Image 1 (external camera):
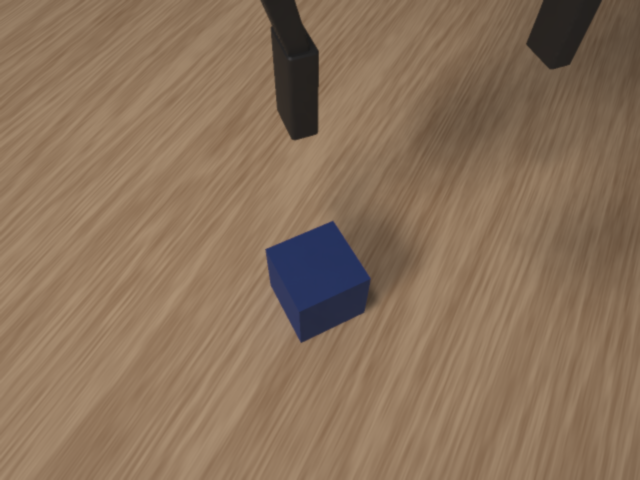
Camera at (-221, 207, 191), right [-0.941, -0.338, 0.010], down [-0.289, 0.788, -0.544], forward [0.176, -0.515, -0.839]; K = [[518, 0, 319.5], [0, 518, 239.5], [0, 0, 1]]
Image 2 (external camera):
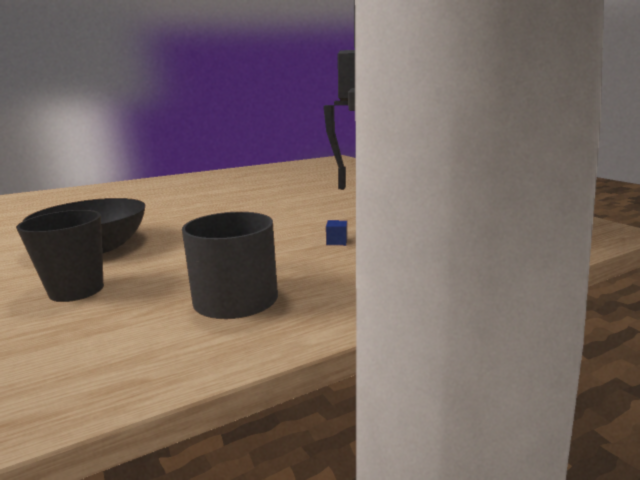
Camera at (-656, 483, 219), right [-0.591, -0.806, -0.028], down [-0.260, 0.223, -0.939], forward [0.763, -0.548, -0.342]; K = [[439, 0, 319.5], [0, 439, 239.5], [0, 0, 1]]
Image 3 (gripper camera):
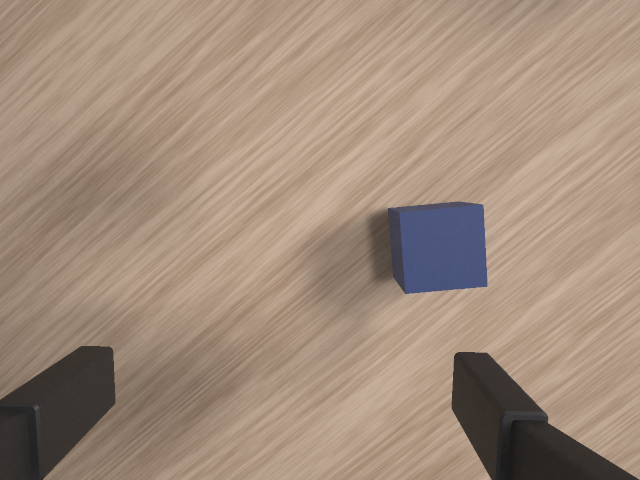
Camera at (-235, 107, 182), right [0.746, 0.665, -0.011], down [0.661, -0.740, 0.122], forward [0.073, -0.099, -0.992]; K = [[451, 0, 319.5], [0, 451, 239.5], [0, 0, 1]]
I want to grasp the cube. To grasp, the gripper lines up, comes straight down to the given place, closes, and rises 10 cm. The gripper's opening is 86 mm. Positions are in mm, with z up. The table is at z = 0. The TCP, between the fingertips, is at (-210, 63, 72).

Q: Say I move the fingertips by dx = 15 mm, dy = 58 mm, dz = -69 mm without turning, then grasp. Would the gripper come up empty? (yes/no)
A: no

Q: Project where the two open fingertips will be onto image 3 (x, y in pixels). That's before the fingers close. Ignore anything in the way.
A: (315, 224) and (532, 227)

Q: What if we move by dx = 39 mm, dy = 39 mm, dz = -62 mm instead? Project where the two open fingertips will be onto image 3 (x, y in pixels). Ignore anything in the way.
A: (329, 302) and (550, 305)

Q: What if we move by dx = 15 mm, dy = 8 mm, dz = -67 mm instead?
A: (232, 315) and (446, 318)

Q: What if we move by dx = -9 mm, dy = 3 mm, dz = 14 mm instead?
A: (61, 367) and (447, 373)
